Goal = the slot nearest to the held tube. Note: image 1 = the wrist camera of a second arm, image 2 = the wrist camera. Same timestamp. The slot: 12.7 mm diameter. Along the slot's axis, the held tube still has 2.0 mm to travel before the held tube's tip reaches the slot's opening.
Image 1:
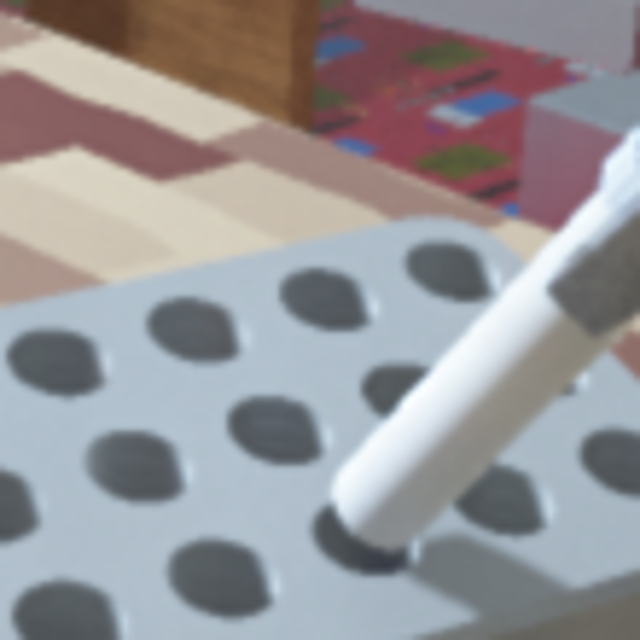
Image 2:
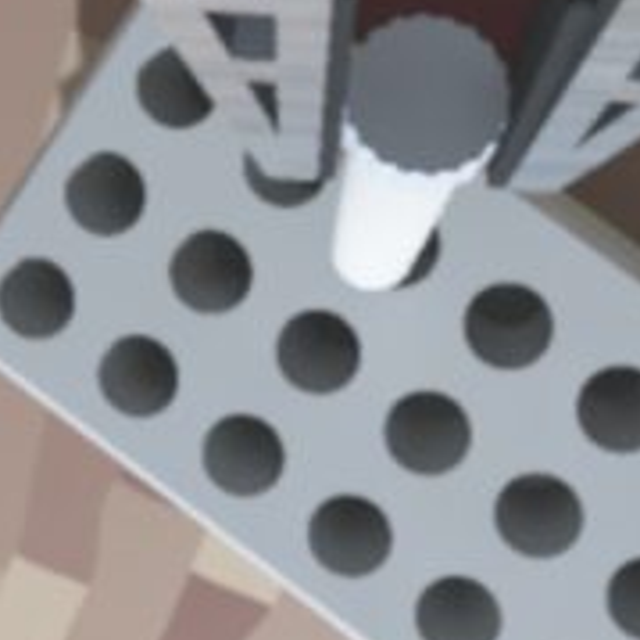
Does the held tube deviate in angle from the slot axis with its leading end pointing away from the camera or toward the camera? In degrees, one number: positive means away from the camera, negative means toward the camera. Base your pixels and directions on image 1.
13

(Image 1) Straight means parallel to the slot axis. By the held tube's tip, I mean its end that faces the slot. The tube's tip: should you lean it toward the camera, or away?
toward

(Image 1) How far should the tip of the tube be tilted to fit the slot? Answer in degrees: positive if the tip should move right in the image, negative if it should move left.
+17°

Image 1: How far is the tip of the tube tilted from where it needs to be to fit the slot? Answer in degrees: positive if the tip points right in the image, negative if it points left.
-17°

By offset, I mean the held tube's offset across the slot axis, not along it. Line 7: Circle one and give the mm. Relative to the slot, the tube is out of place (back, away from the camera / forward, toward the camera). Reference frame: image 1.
Back, away from the camera, 3.2 mm
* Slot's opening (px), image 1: [366, 537]
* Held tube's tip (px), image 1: [376, 507]
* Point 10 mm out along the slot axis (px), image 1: [385, 472]
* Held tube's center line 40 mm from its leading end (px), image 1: [548, 330]
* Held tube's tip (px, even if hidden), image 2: [372, 248]
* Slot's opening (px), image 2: [396, 244]
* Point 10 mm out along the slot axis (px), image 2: [389, 255]
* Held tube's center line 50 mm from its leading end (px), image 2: [404, 155]
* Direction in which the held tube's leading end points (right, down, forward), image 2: [-0.01, 0.23, 0.97]
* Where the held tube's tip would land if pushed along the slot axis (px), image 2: [373, 246]
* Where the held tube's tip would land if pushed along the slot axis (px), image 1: [373, 520]

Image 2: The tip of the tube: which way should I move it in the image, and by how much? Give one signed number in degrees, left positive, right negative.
-9°

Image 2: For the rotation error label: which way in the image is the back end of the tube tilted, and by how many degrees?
Right, 9°
